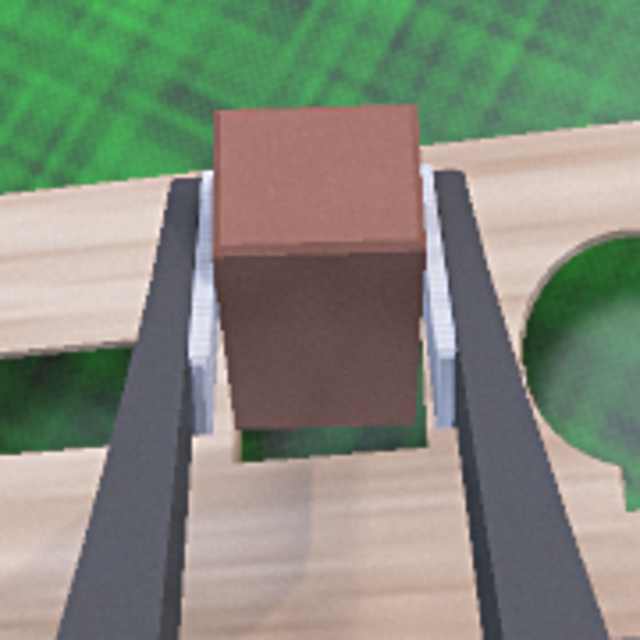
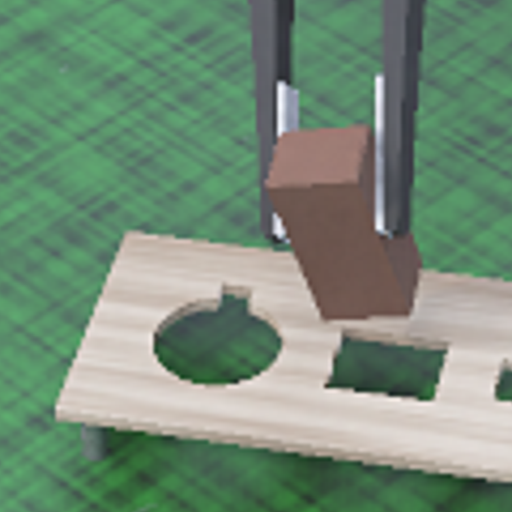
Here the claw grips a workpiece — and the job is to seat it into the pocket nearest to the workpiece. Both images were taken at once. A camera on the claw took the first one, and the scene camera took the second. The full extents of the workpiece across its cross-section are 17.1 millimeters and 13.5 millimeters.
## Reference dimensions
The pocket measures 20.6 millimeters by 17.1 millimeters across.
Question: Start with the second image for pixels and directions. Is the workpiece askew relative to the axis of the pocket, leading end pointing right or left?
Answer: right

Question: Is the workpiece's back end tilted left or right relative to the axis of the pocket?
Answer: left

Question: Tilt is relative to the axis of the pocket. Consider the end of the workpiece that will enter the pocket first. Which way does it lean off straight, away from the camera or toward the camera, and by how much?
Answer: Away from the camera, 6°

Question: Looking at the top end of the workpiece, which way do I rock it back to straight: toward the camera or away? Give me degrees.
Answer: Away from the camera, 6°

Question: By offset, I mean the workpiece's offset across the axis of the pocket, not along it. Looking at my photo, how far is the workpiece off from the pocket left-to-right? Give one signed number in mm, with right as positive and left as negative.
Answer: -2 mm

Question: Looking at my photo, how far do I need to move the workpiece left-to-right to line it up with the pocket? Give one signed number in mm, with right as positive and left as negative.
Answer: +2 mm

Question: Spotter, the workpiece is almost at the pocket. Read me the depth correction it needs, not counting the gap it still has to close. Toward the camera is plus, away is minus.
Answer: +3 mm
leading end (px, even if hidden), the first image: (322, 362)
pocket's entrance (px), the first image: (327, 373)
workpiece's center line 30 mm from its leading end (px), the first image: (318, 218)
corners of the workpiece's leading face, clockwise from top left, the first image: (241, 307), (399, 302), (406, 420), (242, 424)
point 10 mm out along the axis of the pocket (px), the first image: (303, 349)
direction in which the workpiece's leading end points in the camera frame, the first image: [0.02, 0.59, 0.81]
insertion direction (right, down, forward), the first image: [0.25, 0.44, 0.86]
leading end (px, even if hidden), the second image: (374, 293)
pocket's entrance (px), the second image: (387, 364)
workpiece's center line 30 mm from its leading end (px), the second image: (328, 182)
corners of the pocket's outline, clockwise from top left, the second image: (343, 327), (450, 341), (433, 402), (324, 387)
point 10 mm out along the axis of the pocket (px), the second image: (387, 324)
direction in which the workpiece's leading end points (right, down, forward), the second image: [0.26, 0.62, 0.74]
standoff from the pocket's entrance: 15 mm
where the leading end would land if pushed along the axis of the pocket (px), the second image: (374, 352)
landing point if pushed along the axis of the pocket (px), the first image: (356, 397)

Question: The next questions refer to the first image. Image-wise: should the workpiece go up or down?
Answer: Up

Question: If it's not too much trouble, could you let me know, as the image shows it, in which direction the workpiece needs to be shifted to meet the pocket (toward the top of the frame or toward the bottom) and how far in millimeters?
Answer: Toward the top of the frame, 3 mm

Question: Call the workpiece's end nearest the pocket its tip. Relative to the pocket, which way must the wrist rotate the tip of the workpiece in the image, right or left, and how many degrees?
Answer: Right, 13 degrees

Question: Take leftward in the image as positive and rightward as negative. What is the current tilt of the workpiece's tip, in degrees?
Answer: 13°
